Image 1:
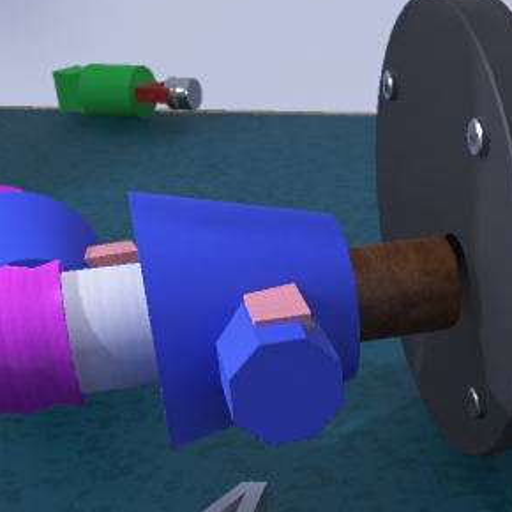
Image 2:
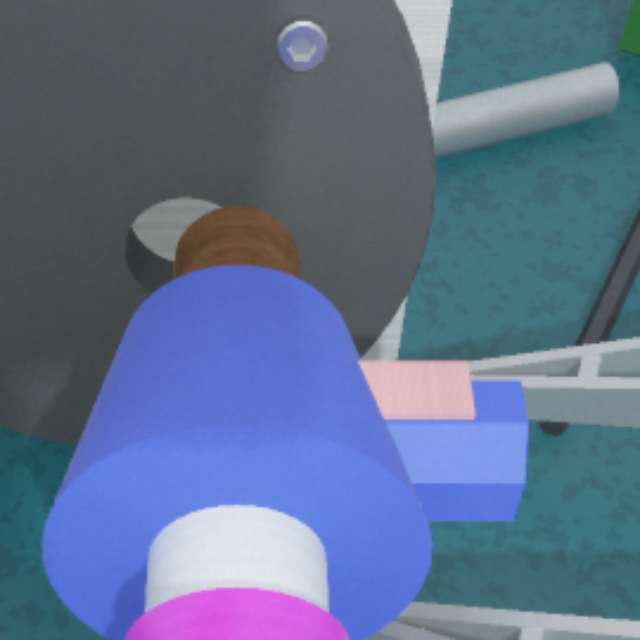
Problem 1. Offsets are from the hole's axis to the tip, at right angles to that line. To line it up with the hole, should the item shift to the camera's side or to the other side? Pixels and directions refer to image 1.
the other side

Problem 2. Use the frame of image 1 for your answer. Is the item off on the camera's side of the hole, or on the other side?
the camera's side
